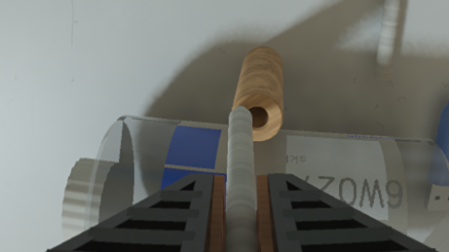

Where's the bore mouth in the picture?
(256, 118)

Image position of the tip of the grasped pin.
(240, 111)

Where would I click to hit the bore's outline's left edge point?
(245, 116)

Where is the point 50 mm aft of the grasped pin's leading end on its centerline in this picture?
(241, 237)

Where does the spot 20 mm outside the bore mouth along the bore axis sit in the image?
(253, 150)

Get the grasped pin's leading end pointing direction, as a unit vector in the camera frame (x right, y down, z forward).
[-0.04, -0.32, 0.95]

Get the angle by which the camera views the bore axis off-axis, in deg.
22°

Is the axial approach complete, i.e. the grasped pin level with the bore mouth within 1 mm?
Yes

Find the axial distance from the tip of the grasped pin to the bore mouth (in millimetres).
0 mm

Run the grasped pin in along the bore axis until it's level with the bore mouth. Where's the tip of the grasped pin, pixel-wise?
(240, 110)

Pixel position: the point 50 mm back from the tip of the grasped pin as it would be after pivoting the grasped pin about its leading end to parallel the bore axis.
(220, 212)

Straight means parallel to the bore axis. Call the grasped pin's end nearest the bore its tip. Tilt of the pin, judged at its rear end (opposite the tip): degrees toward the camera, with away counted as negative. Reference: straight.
-6°

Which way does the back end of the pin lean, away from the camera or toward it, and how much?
Away from the camera, 6 degrees.

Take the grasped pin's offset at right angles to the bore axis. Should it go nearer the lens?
No

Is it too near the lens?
Yes

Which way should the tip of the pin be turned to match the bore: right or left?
Right

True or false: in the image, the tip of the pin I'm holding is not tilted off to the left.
False
